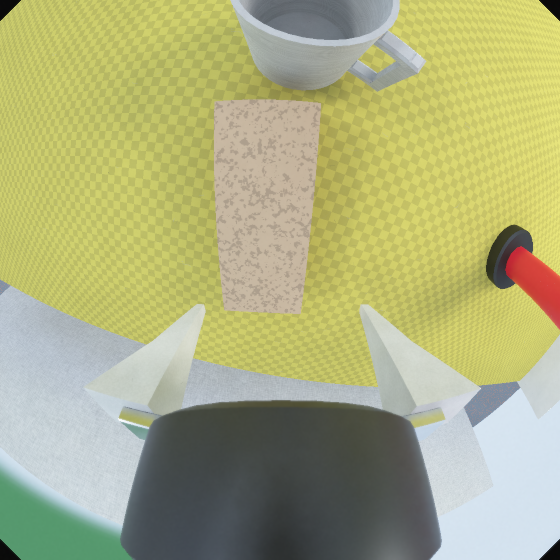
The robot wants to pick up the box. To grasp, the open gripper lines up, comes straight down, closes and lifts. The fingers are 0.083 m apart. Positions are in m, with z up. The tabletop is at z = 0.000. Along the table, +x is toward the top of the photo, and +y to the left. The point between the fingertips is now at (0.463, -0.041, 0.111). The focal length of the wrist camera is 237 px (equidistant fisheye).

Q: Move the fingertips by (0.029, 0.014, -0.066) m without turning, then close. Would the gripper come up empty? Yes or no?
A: No
